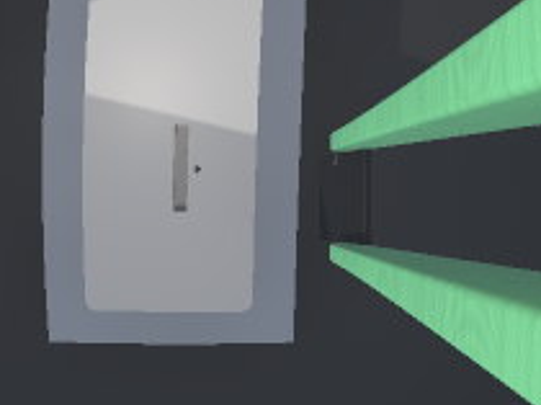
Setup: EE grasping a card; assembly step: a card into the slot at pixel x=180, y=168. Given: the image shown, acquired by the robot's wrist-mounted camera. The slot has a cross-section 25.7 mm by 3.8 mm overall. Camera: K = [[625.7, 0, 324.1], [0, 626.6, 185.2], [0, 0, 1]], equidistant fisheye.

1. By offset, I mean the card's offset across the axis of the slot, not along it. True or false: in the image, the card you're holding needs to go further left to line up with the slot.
True
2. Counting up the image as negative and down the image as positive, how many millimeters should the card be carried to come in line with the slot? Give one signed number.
-9.0 mm
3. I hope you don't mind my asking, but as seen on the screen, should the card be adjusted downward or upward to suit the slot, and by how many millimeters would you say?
Upward, 9.0 mm
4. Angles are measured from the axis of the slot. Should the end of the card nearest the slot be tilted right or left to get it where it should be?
right
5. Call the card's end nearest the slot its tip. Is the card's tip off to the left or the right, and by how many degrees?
The left, 8°
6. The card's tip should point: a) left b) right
b
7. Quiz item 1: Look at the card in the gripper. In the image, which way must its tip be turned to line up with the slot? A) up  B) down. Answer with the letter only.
A
